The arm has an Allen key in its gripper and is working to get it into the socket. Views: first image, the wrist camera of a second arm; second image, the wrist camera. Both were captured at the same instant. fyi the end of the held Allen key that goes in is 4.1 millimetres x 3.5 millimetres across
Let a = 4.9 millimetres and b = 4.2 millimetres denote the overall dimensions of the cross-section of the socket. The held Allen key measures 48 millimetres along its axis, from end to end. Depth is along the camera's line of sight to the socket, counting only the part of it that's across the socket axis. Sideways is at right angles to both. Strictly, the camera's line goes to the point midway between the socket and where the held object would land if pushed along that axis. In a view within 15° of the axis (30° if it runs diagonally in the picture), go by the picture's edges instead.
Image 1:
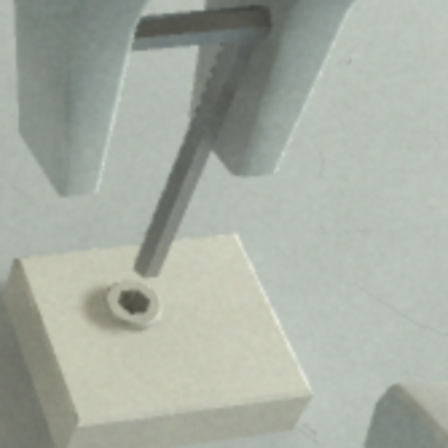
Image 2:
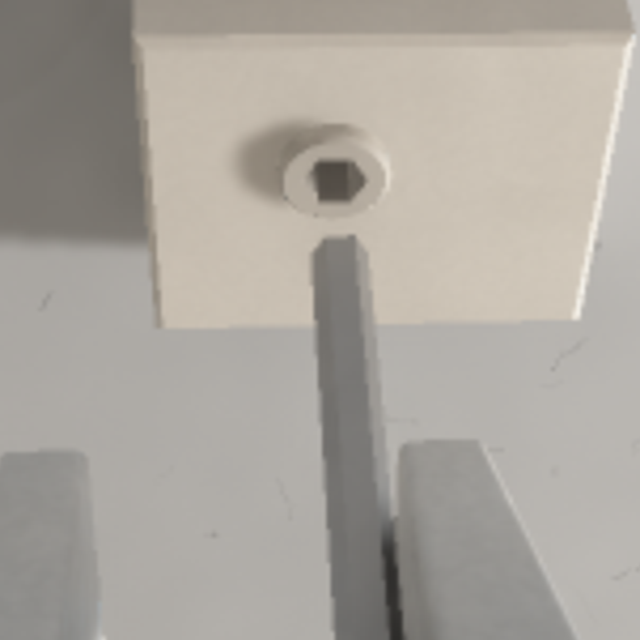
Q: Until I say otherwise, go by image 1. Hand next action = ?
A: It's lined up and straight, so guide it straight in.
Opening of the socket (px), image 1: [133, 301]
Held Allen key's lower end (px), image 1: [146, 269]
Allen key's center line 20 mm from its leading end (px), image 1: [186, 172]
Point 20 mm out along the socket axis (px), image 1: [172, 210]
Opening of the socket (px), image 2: [334, 181]
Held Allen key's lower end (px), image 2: [339, 251]
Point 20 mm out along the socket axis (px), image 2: [351, 393]
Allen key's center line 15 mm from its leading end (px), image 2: [352, 417]
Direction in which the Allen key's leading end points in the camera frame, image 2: [-0.07, -0.75, 0.66]
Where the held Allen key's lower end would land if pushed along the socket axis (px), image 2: [333, 179]
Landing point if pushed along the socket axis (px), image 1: [133, 300]

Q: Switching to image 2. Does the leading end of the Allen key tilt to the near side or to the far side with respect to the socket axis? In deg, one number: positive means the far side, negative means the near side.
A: 0
